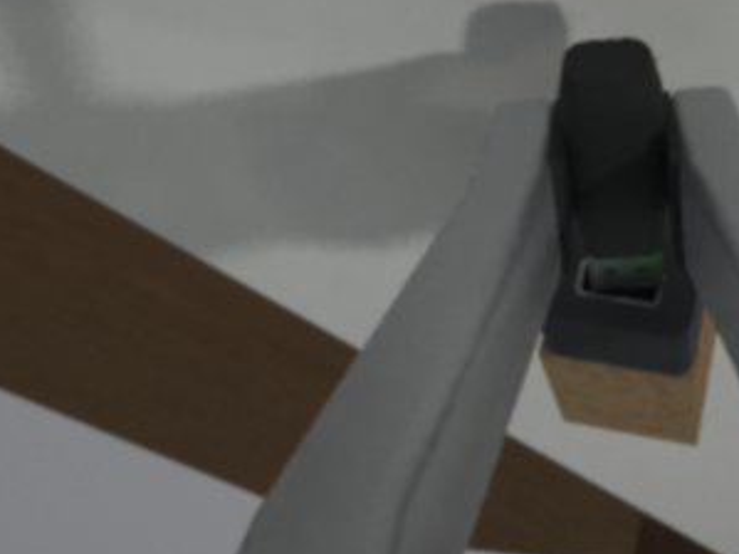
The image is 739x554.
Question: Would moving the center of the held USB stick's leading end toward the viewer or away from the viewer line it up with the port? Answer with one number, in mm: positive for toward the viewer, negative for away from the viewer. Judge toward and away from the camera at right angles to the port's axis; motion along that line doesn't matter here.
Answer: 0.1
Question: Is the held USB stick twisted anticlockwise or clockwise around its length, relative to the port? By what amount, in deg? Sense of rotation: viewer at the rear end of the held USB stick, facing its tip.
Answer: anticlockwise, 15 deg
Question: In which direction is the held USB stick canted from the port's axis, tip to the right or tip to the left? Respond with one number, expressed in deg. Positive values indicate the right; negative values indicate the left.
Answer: -2
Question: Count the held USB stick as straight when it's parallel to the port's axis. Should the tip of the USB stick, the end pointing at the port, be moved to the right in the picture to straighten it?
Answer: Yes
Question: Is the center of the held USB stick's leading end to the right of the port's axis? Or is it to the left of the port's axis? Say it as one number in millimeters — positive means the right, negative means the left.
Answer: 1.2
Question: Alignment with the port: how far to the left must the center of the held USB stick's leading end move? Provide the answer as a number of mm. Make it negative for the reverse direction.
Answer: 1.2
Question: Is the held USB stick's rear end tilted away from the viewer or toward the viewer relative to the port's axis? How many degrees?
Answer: away, 10 deg
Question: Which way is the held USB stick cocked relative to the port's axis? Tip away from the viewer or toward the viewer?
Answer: toward
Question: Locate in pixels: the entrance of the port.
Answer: x=620, y=282
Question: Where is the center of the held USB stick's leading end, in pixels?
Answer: x=626, y=276
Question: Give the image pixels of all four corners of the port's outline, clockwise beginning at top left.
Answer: x=586, y=261, x=661, y=273, x=655, y=303, x=579, y=290
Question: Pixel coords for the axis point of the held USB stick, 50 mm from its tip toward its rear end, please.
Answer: x=609, y=77
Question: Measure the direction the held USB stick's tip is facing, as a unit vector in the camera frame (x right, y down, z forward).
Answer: [0.07, 0.63, 0.77]
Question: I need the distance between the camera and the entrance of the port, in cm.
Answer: 21.2 cm
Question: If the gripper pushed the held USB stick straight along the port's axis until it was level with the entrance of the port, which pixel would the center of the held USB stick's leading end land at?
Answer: x=627, y=280
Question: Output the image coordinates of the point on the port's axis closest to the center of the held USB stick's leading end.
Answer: x=619, y=278
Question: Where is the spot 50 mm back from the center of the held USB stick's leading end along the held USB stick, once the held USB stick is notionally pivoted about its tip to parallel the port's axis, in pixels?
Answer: x=602, y=131
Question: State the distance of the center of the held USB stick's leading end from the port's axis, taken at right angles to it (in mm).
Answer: 1.2 mm
